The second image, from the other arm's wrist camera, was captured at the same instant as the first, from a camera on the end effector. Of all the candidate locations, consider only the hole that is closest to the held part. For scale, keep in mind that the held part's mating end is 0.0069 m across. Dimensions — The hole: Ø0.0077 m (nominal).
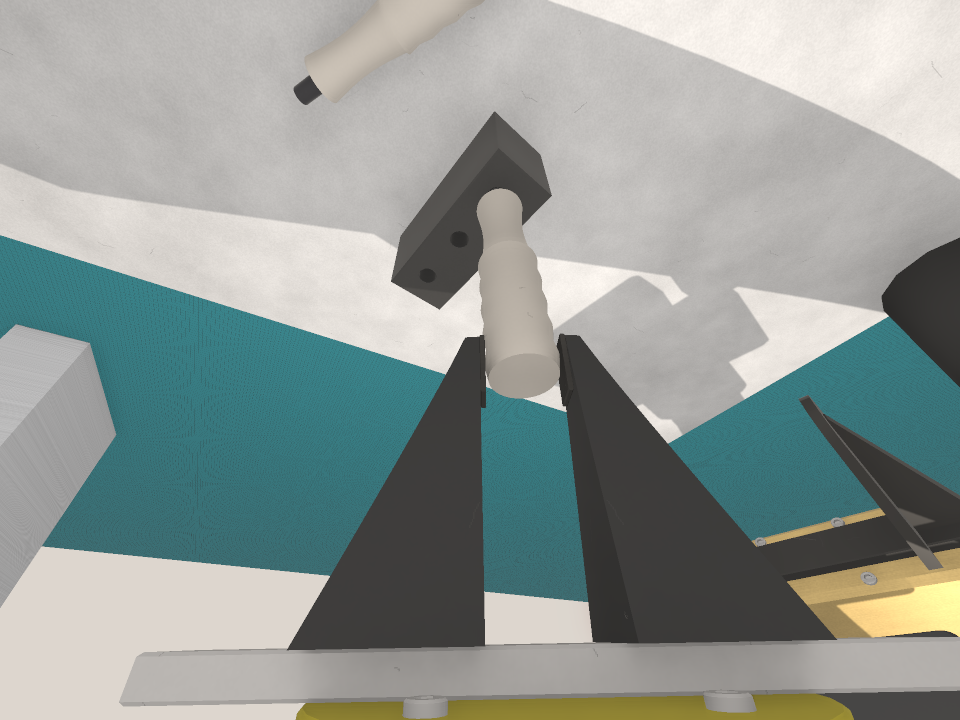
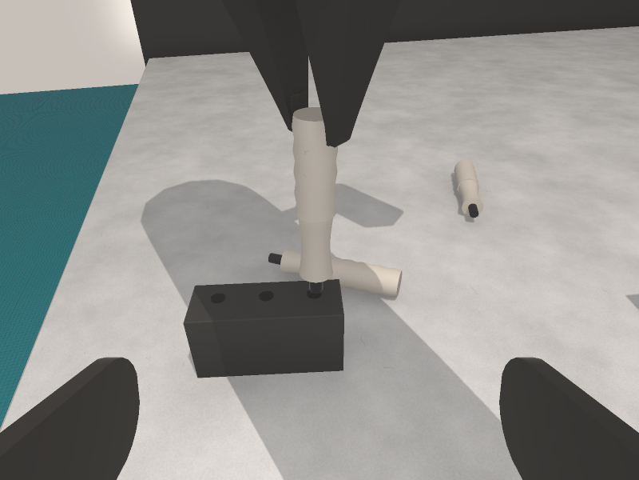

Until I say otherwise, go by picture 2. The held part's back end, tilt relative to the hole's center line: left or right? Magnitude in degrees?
Right, 1°

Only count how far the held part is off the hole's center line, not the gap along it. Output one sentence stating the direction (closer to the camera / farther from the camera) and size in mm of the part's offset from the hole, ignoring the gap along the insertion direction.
The part is 0.9 mm farther from the camera.

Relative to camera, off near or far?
Far

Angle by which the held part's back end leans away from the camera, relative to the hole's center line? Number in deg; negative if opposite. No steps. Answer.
-1
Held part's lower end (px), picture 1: [497, 196]
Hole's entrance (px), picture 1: [496, 197]
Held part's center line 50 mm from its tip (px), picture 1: [509, 276]
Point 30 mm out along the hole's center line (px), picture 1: [500, 239]
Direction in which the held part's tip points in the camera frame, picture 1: [-0.04, -0.75, 0.66]
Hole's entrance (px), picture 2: [314, 293]
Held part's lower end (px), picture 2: [316, 289]
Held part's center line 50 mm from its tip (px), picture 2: [315, 201]
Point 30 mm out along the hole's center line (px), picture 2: [312, 243]
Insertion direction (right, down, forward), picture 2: [0.02, 0.83, 0.55]
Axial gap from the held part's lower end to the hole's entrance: 2.1 mm
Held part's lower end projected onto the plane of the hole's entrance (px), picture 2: [316, 292]
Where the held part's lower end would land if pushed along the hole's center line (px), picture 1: [497, 193]
